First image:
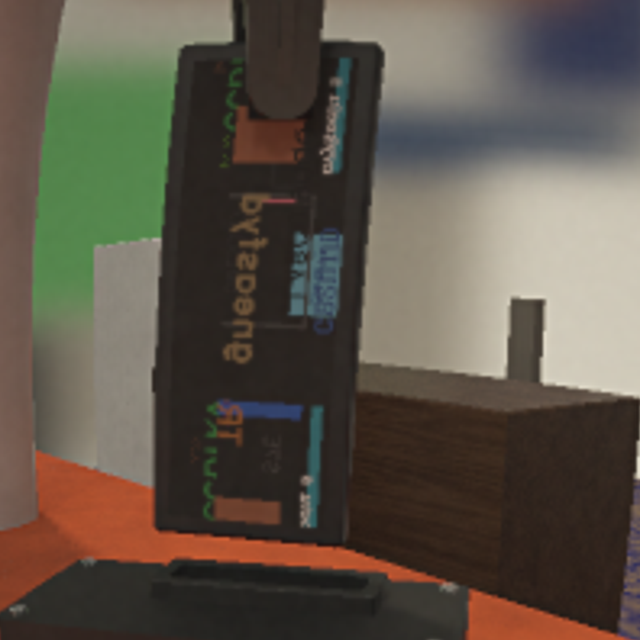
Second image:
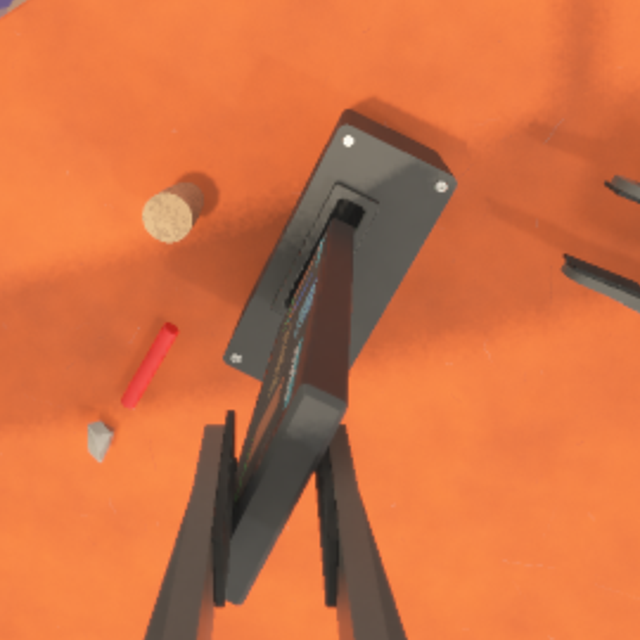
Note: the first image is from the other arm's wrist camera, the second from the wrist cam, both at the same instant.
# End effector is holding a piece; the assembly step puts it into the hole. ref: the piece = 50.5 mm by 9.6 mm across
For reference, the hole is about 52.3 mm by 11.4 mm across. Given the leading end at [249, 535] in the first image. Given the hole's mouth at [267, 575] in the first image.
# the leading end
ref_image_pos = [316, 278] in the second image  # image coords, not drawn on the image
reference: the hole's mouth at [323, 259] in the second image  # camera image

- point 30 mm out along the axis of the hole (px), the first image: [265, 462]
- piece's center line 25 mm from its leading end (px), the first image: [252, 440]
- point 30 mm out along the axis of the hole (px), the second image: [318, 289]
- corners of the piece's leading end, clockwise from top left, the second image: [334, 221], [351, 228], [298, 334], [282, 326]
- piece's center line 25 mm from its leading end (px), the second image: [311, 303]
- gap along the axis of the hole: 10.4 mm
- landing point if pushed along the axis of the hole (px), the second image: [317, 269]
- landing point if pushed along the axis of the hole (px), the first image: [250, 574]
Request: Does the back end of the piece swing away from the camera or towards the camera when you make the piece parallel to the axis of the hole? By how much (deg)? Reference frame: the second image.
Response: 2° away
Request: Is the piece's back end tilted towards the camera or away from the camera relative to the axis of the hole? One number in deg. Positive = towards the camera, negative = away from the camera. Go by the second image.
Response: +2
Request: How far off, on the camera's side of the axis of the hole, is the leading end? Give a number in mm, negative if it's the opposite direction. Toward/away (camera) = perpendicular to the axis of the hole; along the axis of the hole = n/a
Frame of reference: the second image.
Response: -4.5
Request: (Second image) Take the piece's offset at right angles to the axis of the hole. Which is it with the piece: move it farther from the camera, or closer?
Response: Move it closer to the camera, 4.5 mm.
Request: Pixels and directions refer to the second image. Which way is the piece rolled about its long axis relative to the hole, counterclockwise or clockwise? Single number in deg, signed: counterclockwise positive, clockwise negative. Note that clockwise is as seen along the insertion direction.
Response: +2
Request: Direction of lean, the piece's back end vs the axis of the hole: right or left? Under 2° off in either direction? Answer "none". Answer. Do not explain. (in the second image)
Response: none
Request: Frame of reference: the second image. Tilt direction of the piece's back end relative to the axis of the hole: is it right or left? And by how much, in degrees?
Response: 1° left
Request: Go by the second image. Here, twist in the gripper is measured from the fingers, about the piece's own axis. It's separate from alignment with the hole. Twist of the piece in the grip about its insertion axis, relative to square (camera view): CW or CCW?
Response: CW
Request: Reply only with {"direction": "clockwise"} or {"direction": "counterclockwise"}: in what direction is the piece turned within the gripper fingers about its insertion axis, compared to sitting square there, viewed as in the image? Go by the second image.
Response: {"direction": "clockwise"}
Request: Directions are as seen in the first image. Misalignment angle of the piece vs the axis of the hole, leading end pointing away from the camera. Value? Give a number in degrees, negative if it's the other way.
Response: -1
